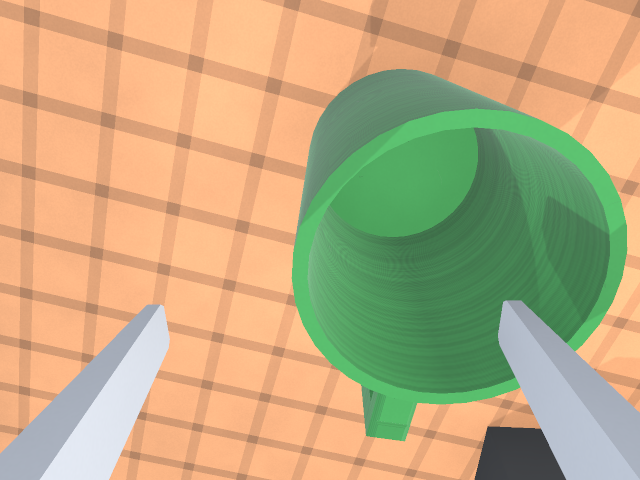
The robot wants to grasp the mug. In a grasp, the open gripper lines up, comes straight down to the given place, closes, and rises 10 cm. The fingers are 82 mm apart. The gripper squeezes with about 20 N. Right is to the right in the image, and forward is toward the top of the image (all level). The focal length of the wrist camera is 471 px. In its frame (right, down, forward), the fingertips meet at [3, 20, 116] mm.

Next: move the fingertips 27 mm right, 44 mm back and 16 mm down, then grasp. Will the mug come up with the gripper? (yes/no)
yes

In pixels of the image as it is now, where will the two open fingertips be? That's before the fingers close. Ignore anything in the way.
[285, 413] and [547, 411]

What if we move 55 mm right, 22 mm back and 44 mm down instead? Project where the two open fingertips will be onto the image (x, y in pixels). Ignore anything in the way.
[370, 304] and [607, 301]

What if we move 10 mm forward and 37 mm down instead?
[199, 229] and [465, 224]
